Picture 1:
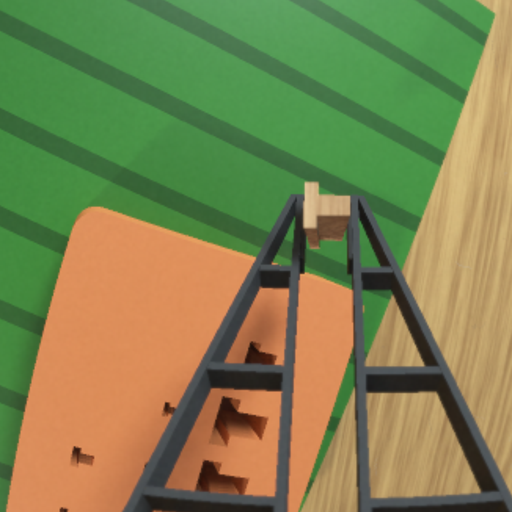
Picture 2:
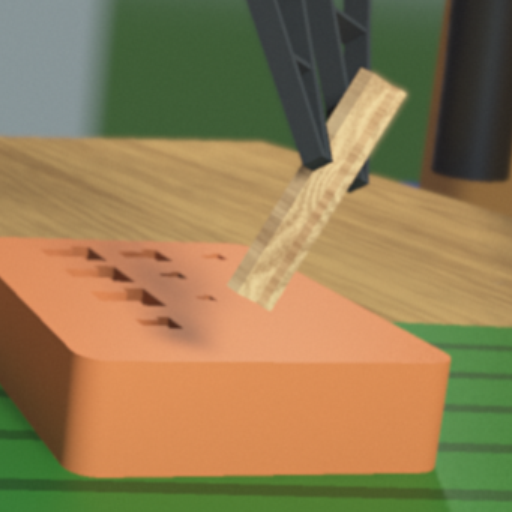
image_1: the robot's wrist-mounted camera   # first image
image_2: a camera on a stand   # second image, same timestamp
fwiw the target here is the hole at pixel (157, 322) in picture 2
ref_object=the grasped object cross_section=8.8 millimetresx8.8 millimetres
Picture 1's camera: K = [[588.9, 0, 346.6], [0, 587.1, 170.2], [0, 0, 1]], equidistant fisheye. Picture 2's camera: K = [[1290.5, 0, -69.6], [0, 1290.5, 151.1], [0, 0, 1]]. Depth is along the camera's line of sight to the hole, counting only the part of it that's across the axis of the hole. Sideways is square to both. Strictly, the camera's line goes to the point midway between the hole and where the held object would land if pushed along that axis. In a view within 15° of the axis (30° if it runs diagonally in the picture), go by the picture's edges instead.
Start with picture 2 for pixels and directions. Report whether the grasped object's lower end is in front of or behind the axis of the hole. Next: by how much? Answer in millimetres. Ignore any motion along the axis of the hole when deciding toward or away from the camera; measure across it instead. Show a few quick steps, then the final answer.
Picture 2: tip at (244, 295), hole at (157, 322)
Picture 1: tip at (326, 233), hole at (260, 359)
Let g be the gap along the axis, d the offset away from picture 2's camera, and s the offset to the right in picture 2
s ≈ 19.0 mm
In picture 2 it looks 8.2 mm out along the axis: 0.96 g + 0.27 d - 0.01 s = 8.2
In picture 1 it looks 38.0 mm across the axis (right is positive): -1.0 d - 0.08 s = 38.0
Solving: g = 19.9 mm, d = -39.5 mm
=> in front, 39.5 mm

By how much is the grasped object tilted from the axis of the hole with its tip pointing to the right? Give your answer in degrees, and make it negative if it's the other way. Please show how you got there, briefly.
Tip at (244, 295)
50 mm back along its center line: (369, 95)
If it were straight, that would be at (273, 65)
The difference has a component of 101.7 px to the right
At about 4.94 px/mm, that's 101.7 / 4.94 = 20.6 mm
Its back end leans asin(20.6 / 50) = 24° that way, so its tip points to the left
=> -24

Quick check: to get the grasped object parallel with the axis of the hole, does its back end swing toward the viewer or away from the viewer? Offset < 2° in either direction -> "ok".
toward

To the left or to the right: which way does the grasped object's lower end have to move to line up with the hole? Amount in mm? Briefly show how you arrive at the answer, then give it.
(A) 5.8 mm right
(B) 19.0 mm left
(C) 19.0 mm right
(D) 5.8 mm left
Tip at (244, 295), hole at (157, 322)
Gap along the axis ≈ 19.9 mm
Pushed straight in, it lands at (234, 383)
Its miss has a component of 82.7 px to the right
Scale that way ≈ 4.36 px/mm
Offset = 82.7 / 4.36 = 19.0 mm
=> B

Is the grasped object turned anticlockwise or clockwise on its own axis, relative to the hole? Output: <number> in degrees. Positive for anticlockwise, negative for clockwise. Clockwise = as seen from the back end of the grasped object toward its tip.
15

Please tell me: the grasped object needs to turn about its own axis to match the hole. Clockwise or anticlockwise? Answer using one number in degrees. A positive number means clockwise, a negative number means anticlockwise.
15
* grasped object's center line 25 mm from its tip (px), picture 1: (326, 223)
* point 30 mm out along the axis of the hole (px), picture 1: (293, 391)
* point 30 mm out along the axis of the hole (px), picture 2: (170, 206)
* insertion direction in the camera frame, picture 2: [-0.08, 0.98, 0.16]
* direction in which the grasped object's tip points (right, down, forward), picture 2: [-0.50, 0.86, 0.12]
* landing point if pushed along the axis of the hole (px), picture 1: (301, 227)

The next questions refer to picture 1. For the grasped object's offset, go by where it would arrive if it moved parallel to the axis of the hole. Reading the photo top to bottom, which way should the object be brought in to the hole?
Toward the bottom

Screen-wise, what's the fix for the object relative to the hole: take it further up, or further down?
Take it further down on the screen.
